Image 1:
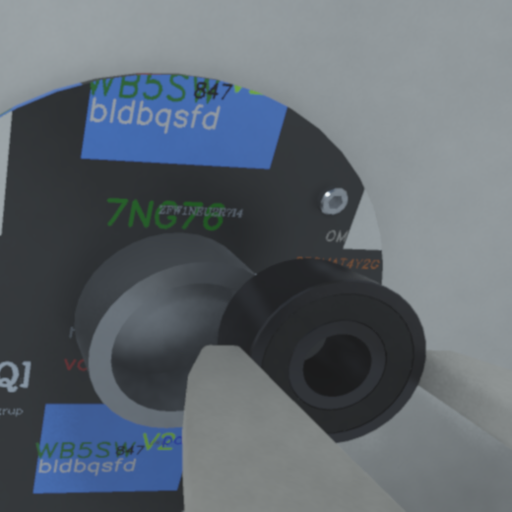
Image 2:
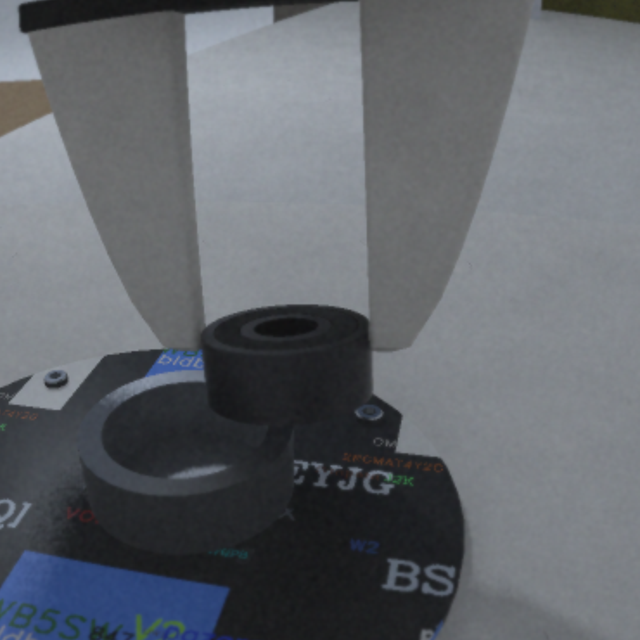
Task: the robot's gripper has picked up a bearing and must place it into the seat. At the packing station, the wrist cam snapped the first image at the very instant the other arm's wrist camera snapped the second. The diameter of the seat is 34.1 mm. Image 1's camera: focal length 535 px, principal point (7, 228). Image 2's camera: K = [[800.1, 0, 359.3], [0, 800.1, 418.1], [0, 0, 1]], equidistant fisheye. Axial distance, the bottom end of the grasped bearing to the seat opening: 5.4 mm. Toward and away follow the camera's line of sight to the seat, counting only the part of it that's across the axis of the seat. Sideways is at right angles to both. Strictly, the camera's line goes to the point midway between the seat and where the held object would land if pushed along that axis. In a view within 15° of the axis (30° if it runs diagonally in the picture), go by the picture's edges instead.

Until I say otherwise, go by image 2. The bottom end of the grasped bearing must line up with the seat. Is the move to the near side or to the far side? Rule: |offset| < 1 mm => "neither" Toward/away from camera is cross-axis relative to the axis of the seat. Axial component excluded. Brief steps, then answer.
Image 2: leading end at (290, 391), seat at (184, 425)
Image 1: leading end at (297, 334), seat at (186, 351)
Let g be the gap along the axis, d the offset away from image 2's camera, and s the offset to the right in image 2
s ≈ 21.7 mm
In image 2 it looks 4.5 mm out along the axis: 0.83 g + 0.56 d - 0.05 s = 4.5
In image 1 it looks 8.1 mm out along the axis: 0.68 g - 0.68 d + 0.26 s = 8.1
Solving: g = 5.5 mm, d = 1.9 mm
Answer: near side
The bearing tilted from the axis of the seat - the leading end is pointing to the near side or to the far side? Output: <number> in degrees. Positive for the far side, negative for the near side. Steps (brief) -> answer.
If it were straight, the bearing would be seen about 58° from end-on
It's seen about 69° from end-on
Its rear end leans 69 - 58 = 11° to the far side, so its leading end points to the near side
Answer: -11
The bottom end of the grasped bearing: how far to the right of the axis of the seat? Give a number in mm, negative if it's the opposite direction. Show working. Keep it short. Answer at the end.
Leading end at (290, 391), seat at (184, 425)
Gap along the axis ≈ 5.4 mm
Pushed straight in, it lands at (290, 414)
Its miss has a component of 106.8 px right
Scale that way ≈ 4.93 px/mm
Offset = 106.8 / 4.93 = 21.7 mm
Answer: 21.7
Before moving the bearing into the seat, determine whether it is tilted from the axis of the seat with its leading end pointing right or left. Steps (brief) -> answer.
Leading end at (290, 391)
10 mm back along its center line: (286, 344)
If it were straight, that would be at (289, 348)
The difference has a component of 1.7 px left
At about 5.12 px/mm, that's 1.7 / 5.12 = 0.3 mm
Its rear end leans asin(0.3 / 10) = 2° that way, so its leading end points right
Answer: right
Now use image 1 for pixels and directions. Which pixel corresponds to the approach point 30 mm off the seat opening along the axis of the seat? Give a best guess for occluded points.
(258, 459)
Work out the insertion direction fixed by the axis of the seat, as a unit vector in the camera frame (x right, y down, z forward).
[-0.10, -0.40, 0.91]
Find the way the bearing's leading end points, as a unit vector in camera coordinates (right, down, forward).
[-0.02, -0.23, 0.97]
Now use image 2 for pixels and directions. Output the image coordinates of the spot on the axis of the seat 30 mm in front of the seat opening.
(171, 289)
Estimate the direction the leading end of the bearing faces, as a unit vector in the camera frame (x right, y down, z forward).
[0.03, 0.92, 0.40]
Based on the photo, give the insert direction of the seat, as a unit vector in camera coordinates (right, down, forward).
[-0.03, 0.83, 0.56]
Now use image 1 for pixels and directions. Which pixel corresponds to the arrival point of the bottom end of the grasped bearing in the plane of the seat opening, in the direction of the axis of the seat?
(282, 320)
